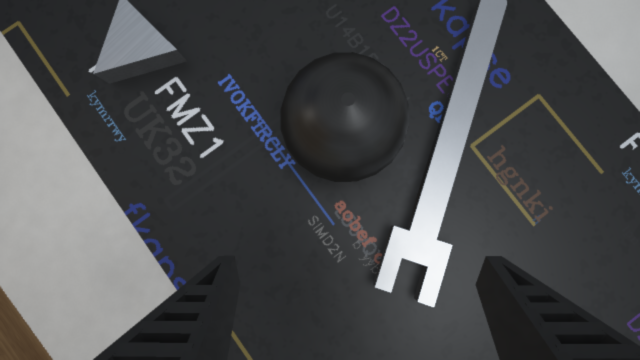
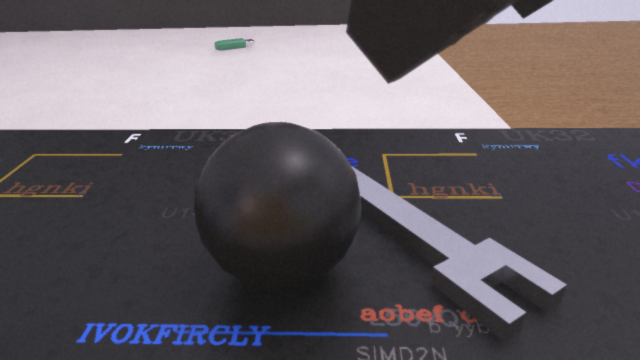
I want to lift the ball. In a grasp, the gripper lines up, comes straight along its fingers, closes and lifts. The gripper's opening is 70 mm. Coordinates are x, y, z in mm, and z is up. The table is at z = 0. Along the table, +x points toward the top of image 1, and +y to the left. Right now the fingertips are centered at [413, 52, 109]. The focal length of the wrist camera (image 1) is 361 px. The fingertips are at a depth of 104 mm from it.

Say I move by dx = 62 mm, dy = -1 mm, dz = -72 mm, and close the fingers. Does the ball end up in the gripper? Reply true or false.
true
